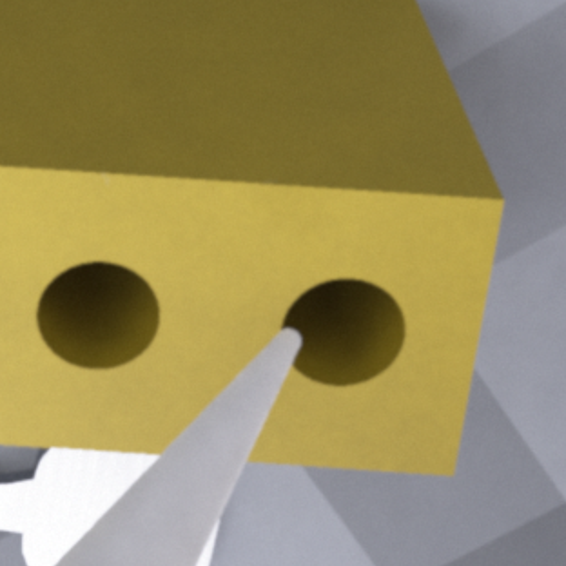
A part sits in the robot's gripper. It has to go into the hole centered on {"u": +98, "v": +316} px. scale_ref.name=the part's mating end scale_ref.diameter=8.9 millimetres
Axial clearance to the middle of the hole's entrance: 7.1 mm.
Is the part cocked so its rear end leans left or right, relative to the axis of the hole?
Left
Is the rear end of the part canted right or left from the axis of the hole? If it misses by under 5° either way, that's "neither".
Left
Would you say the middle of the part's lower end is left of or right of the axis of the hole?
Right
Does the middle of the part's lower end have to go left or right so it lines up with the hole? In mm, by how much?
14.4 mm left
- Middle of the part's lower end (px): [289, 338]
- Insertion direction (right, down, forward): [0.05, -0.42, 0.90]
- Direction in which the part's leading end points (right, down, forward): [0.45, -0.40, 0.80]
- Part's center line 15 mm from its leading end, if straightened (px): [311, 446]
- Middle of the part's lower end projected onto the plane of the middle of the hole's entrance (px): [280, 294]
